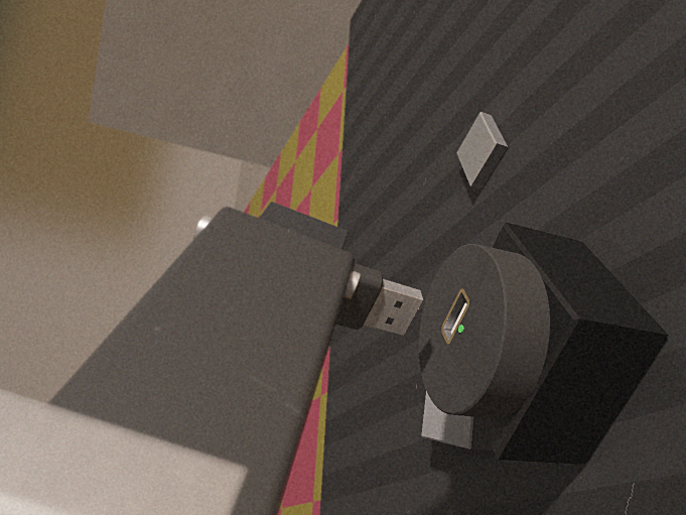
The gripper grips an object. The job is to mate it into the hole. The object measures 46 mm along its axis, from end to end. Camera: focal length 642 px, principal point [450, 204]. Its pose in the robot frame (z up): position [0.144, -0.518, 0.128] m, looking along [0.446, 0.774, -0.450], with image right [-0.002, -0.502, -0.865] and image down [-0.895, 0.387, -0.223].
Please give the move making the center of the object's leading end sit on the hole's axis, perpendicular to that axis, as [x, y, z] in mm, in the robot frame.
[0.1, -2.8, 0.0]
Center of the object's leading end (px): [412, 313]
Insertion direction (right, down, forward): [0.87, 0.22, 0.45]
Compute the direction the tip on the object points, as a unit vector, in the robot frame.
[-0.12, -0.02, -0.99]
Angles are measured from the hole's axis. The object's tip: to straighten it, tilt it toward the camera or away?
Away, by 3.2°.
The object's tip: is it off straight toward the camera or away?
Toward, by 3.2°.
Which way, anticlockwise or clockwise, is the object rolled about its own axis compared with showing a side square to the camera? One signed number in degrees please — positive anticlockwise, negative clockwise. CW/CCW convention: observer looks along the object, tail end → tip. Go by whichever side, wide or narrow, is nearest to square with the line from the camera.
-30.9
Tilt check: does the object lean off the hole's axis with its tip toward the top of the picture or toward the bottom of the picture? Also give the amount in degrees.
6.0° down
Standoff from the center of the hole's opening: 11.2 mm
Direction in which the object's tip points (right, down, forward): [0.87, 0.32, 0.38]
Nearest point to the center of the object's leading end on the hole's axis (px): [417, 310]
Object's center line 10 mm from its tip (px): [377, 303]
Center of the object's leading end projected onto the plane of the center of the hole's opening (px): [449, 319]
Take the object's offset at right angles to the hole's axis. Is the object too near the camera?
No
